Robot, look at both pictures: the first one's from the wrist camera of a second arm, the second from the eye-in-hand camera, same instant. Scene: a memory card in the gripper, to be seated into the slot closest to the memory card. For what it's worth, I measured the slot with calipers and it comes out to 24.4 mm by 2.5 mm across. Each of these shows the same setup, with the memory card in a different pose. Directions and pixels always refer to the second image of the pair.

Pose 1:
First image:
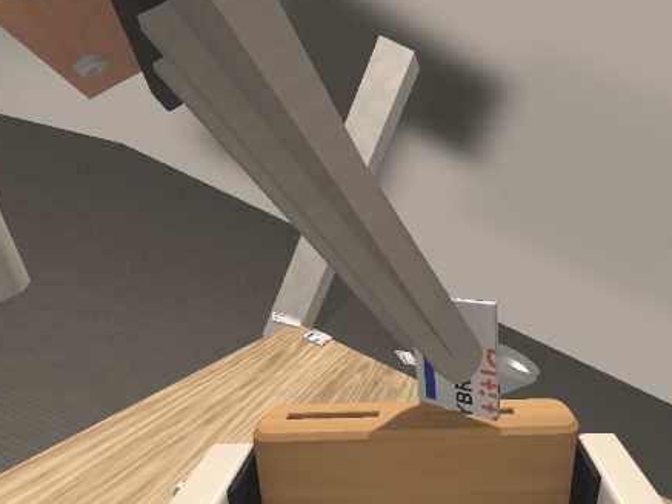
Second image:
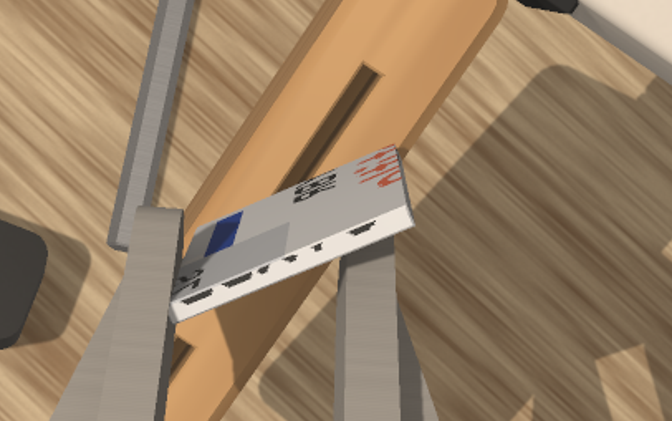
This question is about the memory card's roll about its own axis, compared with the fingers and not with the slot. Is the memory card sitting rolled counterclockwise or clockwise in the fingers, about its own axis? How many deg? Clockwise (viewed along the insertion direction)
28 deg counterclockwise
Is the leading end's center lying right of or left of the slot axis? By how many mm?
1 mm left
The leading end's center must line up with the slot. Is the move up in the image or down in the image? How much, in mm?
4 mm up

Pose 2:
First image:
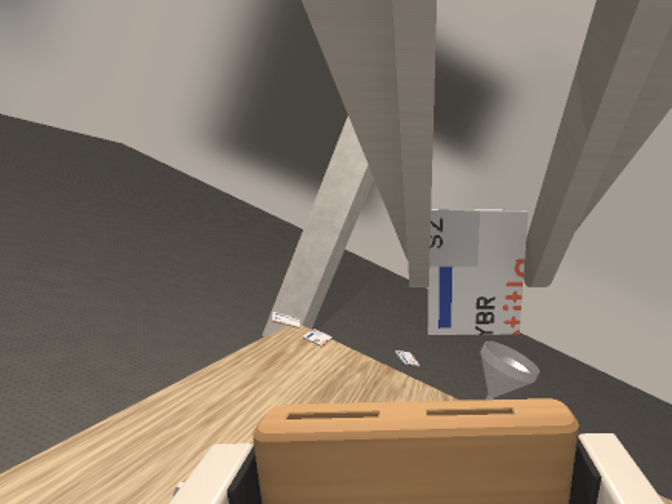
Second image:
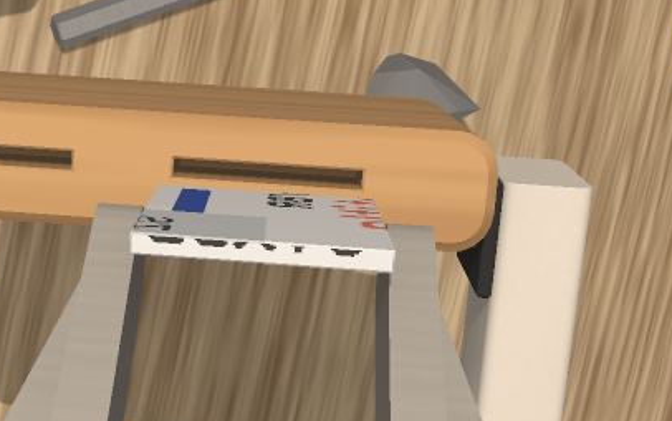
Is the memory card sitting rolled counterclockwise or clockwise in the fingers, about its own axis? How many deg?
0 deg
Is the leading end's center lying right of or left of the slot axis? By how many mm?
0 mm
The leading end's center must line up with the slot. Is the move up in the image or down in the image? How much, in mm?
0 mm

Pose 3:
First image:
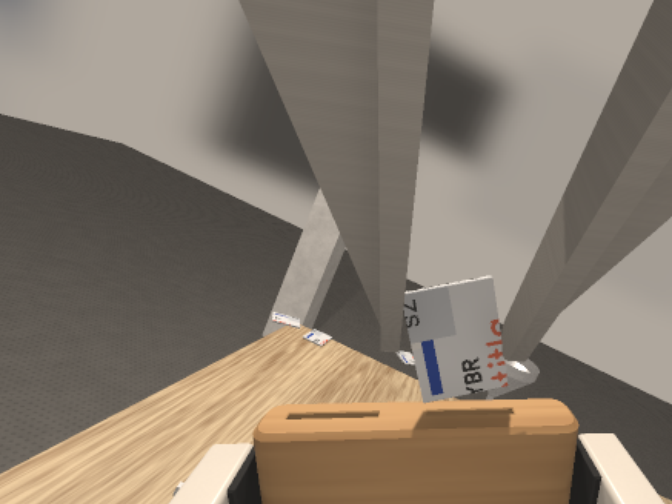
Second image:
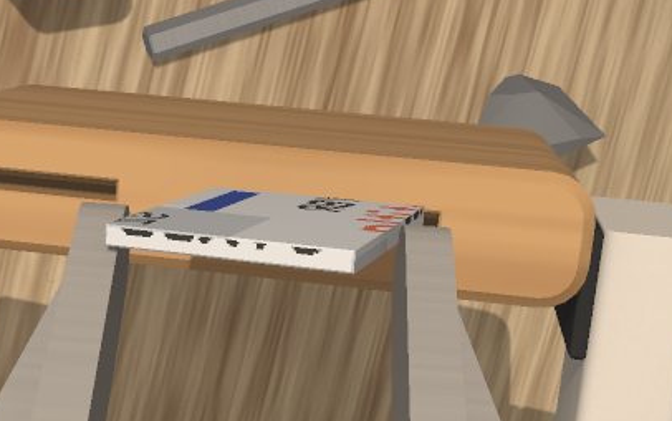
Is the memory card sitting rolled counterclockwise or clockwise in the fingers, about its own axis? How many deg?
1 deg counterclockwise
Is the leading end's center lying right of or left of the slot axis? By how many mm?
1 mm left
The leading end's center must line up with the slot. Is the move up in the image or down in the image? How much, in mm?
2 mm down

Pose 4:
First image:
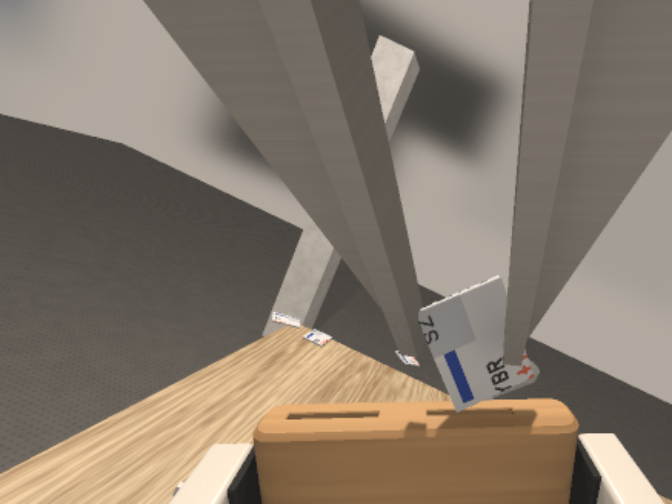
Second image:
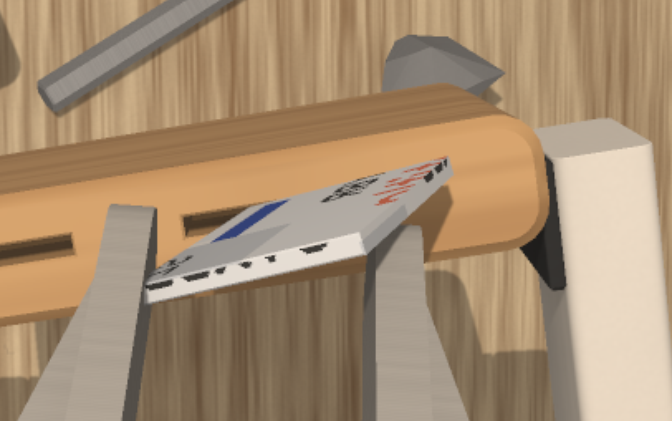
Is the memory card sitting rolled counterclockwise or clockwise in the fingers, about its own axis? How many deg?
23 deg counterclockwise
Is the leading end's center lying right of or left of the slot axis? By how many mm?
7 mm right
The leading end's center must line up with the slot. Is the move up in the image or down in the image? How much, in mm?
3 mm down

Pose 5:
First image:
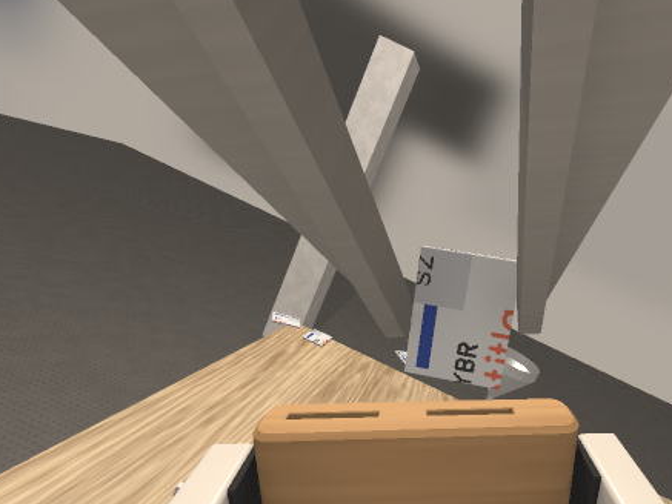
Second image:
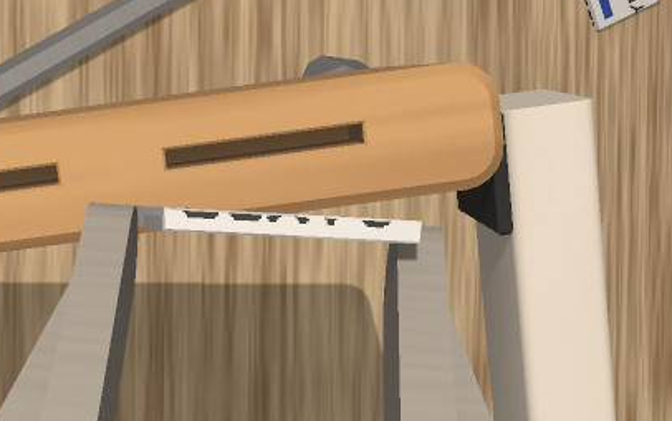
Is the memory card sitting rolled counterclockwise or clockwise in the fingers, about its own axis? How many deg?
1 deg counterclockwise
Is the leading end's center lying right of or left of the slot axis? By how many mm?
5 mm left
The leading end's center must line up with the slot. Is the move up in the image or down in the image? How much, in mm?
8 mm up
